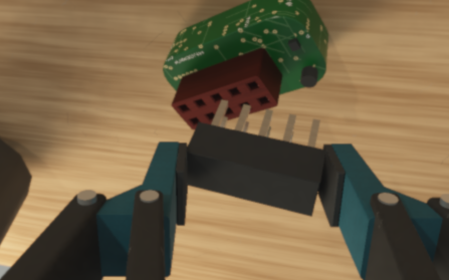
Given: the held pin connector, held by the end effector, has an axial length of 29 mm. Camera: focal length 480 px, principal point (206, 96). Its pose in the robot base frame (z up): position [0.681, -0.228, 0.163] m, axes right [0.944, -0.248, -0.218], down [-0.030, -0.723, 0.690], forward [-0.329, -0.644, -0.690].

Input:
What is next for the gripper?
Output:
Tilt the held pin connector's rear end 5° to the right and 2° further from the camera, pivoting on its leading end. Twist it 33° anticlockwise, as seen from its rear end. Move the held pin connector 17.7 mm to the left and 9.9 mm further from the camera. Then slide it straight in.

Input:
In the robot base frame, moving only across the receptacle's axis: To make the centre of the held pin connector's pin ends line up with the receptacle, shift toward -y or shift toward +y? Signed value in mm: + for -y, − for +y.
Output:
3.1

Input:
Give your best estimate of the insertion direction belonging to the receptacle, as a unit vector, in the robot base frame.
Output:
[0.00, 0.00, -1.00]

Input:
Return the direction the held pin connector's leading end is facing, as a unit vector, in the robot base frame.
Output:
[0.07, -0.06, -1.00]

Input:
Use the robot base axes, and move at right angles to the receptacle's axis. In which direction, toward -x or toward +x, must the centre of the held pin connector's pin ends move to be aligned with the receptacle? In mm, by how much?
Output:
-x, 20.0 mm

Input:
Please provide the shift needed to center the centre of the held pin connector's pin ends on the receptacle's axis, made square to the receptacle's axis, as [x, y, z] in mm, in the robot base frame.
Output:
[-20.0, -3.1, 0.0]

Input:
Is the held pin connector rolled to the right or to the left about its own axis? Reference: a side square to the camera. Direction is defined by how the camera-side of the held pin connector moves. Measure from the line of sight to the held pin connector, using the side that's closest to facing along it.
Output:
left

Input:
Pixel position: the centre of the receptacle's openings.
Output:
(222, 105)

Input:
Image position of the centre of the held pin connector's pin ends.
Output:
(268, 120)

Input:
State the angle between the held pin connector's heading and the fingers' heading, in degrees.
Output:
27°

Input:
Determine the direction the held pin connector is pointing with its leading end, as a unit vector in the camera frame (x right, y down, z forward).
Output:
[0.30, -0.64, 0.71]

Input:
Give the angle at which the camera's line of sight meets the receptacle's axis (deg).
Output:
47°

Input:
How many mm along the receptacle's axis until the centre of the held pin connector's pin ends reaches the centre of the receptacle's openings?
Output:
11.5 mm

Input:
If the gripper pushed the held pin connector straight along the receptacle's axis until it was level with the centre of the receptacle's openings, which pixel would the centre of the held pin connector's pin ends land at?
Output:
(272, 97)

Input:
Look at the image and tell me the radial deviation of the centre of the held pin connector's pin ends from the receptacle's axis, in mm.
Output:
20.3 mm
